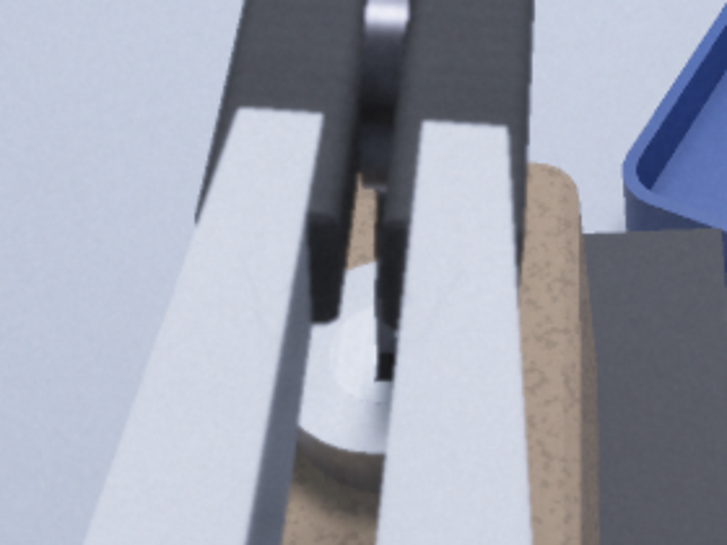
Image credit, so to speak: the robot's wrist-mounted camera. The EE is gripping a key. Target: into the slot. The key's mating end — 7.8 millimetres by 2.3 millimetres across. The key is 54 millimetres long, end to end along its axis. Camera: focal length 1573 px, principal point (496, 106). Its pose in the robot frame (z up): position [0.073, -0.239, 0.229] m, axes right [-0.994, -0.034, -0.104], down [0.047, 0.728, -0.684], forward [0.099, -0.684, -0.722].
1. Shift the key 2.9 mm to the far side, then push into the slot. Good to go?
No. Tilt the key's rear end 9° left and 3° to the far side, pivoting on its lower end. Then make that move, and push it straight in.
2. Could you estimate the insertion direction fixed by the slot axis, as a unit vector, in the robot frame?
[0.00, 0.00, -1.00]
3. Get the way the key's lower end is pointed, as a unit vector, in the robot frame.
[0.16, 0.00, -0.99]
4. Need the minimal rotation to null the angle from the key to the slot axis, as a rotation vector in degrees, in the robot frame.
[0, 9, 0]
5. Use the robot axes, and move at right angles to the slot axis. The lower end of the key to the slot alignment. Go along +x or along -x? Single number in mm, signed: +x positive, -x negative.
+0.9
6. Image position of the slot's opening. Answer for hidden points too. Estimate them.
(389, 351)
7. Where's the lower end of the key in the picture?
(387, 344)
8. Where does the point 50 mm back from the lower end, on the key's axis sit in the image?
(390, 17)
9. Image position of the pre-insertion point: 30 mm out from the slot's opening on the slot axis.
(343, 180)
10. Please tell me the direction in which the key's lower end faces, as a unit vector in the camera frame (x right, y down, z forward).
[-0.06, 0.68, 0.73]
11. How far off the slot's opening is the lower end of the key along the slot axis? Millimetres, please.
5.4 mm
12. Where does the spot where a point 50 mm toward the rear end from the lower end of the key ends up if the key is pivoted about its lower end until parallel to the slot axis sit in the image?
(298, 14)
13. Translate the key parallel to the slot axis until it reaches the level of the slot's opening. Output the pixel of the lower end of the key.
(394, 371)
